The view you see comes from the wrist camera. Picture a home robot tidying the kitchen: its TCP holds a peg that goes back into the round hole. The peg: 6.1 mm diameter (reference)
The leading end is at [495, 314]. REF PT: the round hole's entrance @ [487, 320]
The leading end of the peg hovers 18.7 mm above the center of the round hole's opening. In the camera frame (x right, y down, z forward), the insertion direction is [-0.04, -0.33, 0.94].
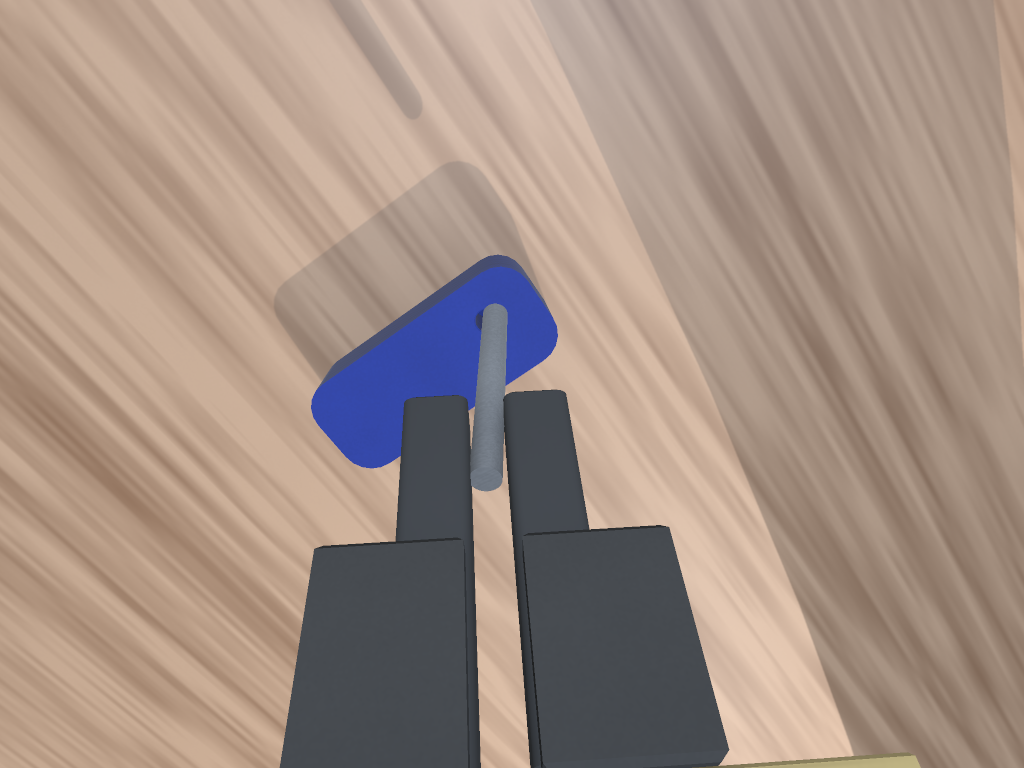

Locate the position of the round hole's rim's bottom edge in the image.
[487, 332]

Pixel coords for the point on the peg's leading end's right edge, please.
[507, 314]

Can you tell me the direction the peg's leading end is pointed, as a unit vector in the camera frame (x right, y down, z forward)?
[0.02, -0.60, 0.80]

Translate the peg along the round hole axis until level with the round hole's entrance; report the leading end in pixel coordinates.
[493, 298]

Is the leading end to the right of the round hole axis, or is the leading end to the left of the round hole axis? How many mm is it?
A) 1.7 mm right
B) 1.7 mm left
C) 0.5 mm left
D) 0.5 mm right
A

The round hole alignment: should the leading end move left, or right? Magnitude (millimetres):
left, 1.7 mm

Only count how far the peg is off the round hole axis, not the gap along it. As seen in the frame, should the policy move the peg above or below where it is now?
Below

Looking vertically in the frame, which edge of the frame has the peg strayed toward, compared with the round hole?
The top edge

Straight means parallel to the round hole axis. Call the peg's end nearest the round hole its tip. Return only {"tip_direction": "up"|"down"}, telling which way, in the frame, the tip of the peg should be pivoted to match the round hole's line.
{"tip_direction": "down"}

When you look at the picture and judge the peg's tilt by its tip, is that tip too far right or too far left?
The tip is too far right.

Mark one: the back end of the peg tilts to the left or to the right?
left
